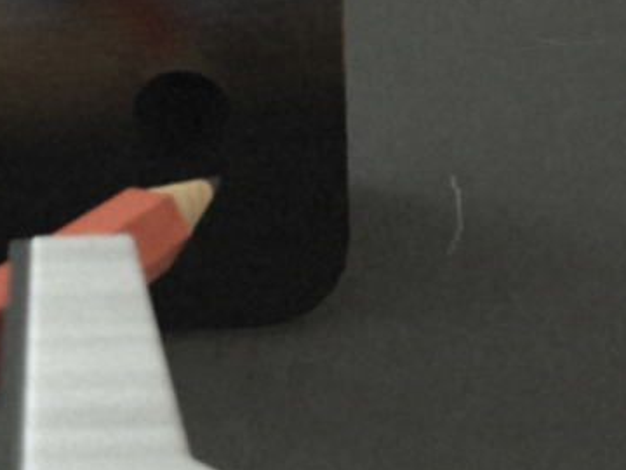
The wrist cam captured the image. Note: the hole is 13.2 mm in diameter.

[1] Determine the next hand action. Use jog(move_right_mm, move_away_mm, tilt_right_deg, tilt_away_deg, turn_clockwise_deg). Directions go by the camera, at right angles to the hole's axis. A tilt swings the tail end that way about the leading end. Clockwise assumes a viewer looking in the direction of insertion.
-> jog(-5.5, -4.1, 17, 5, 0)
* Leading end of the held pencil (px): [216, 181]
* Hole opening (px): [180, 120]
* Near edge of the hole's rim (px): [187, 70]
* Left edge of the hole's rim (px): [129, 114]
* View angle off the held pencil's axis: 23°
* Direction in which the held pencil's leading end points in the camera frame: [0.44, -0.33, 0.83]
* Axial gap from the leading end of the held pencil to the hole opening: 8.9 mm
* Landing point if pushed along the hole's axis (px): [218, 156]
